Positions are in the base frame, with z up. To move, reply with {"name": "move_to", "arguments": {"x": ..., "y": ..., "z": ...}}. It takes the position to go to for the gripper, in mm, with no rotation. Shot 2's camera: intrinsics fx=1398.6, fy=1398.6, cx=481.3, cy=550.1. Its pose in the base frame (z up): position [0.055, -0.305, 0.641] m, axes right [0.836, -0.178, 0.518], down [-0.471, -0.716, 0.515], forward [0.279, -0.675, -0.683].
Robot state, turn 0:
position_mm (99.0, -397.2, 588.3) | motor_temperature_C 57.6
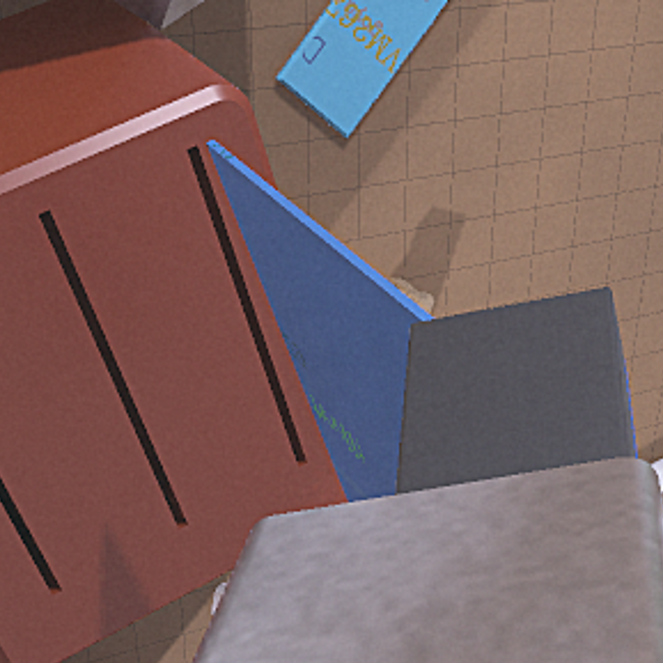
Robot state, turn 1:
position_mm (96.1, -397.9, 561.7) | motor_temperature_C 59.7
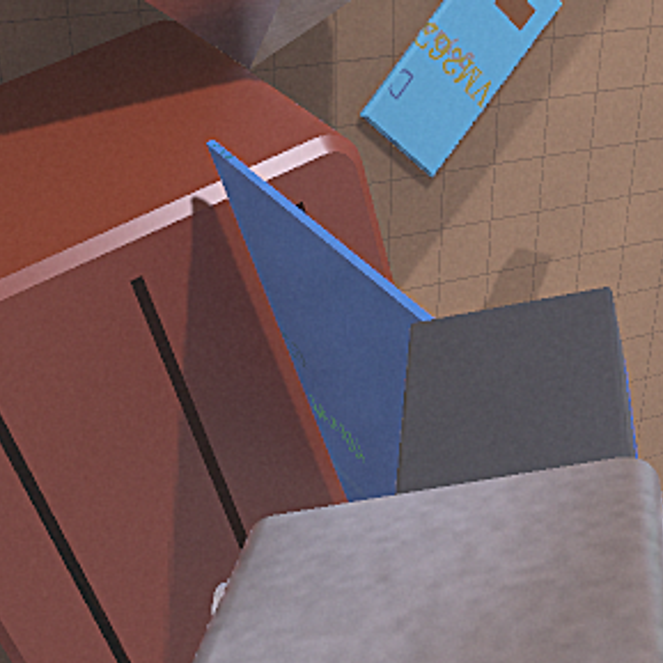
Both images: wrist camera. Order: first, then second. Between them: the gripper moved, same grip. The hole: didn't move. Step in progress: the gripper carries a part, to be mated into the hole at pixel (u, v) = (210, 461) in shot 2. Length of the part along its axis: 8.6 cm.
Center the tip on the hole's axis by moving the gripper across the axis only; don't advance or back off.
{"name": "move_to", "arguments": {"x": 82.2, "y": -410.7, "z": 561.7}}
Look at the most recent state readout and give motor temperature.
59.7 C
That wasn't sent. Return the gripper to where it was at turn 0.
{"name": "move_to", "arguments": {"x": 99.0, "y": -397.2, "z": 588.3}}
